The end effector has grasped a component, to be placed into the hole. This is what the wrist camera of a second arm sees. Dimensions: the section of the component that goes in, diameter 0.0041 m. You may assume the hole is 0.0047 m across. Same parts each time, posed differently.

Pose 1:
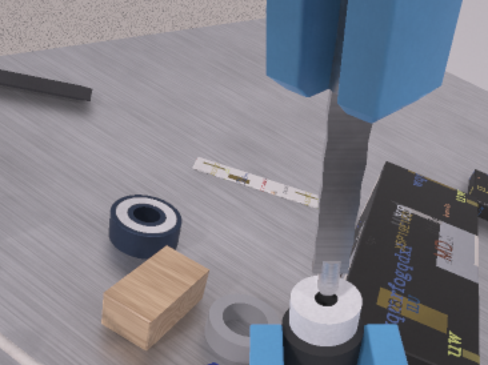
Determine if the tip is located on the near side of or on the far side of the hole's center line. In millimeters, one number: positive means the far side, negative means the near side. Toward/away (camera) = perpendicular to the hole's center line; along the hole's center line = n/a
0
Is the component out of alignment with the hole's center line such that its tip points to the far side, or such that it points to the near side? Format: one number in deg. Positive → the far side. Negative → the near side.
0
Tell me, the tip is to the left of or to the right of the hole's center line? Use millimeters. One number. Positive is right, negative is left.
0
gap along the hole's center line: 2 mm

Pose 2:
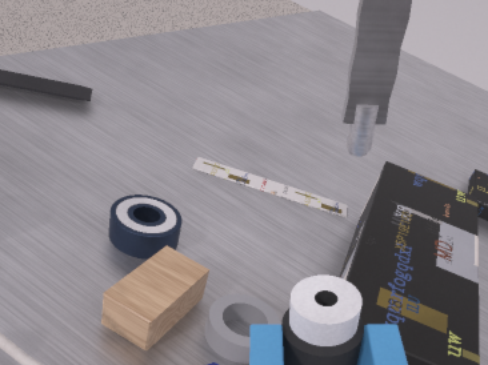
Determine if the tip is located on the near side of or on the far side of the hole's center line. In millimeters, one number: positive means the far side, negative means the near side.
+5
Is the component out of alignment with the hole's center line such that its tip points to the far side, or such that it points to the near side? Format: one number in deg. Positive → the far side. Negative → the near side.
+1
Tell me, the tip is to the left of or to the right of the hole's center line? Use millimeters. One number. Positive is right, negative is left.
+2
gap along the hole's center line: 29 mm

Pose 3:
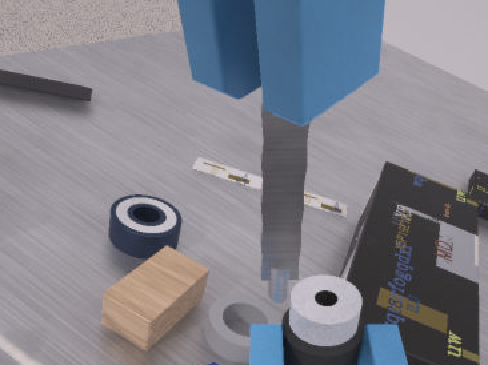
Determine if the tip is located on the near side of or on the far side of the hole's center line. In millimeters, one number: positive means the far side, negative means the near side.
-6
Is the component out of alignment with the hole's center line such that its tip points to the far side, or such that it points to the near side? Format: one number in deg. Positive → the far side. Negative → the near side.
0
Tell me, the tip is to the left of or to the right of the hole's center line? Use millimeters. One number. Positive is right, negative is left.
-9
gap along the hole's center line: 4 mm

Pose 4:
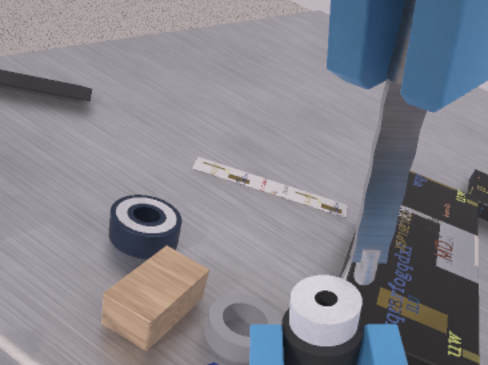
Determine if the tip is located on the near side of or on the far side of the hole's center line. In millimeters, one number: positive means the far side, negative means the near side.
+5
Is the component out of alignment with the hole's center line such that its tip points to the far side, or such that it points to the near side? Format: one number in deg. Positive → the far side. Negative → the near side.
-2
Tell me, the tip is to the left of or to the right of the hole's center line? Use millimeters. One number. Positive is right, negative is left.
+7
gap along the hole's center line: 2 mm

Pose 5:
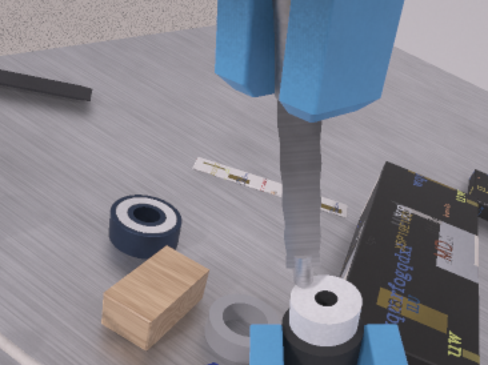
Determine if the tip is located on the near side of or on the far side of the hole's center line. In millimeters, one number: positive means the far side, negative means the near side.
+3
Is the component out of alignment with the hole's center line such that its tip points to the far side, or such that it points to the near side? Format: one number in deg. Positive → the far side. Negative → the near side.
+4
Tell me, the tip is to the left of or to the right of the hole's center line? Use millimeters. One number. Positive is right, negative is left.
-5
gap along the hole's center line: 1 mm
